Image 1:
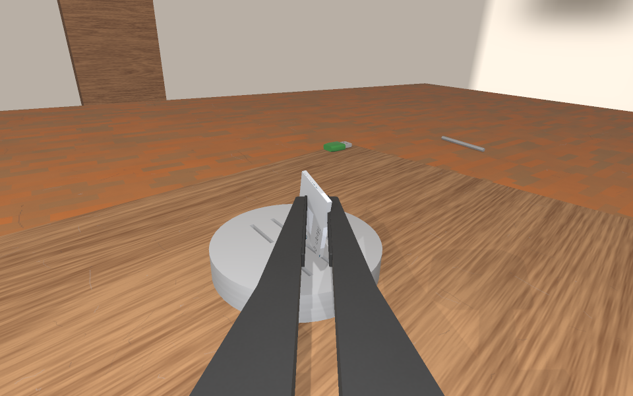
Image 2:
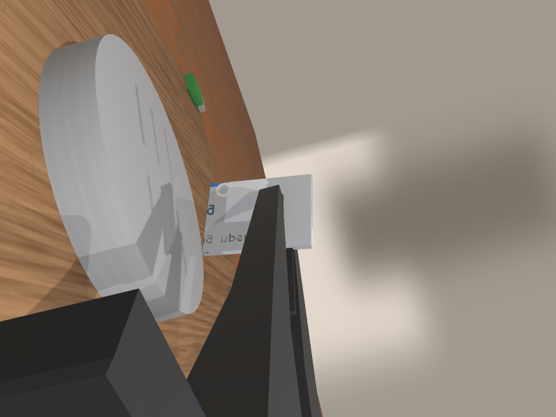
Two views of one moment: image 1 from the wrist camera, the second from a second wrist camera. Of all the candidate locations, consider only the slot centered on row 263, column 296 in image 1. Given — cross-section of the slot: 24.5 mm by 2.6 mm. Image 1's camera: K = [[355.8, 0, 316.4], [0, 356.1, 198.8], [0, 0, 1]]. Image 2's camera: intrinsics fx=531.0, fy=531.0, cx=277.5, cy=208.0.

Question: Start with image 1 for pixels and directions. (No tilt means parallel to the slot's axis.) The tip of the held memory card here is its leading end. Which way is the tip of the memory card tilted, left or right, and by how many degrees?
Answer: Left, 4 degrees
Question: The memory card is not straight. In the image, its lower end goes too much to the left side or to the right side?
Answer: left
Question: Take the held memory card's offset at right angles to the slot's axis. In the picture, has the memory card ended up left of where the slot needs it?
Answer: No
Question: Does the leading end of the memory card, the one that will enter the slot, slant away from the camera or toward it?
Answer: away
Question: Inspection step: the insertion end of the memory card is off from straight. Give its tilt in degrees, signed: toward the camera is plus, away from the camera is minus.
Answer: -13°
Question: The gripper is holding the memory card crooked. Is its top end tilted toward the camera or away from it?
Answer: toward
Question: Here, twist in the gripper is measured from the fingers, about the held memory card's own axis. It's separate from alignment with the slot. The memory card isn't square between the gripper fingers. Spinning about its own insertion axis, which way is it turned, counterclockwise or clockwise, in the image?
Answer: counterclockwise
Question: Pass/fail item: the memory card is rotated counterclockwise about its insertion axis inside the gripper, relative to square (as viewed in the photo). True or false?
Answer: True
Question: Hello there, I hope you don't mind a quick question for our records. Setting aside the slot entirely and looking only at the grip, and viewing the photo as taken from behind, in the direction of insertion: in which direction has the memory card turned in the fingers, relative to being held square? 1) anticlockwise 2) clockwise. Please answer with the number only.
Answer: 1
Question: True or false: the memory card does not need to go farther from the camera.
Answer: False
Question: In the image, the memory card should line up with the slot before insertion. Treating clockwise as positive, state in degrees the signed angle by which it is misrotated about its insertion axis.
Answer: +9°
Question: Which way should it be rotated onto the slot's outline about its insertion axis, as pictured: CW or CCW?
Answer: CCW
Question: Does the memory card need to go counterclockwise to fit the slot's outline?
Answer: Yes
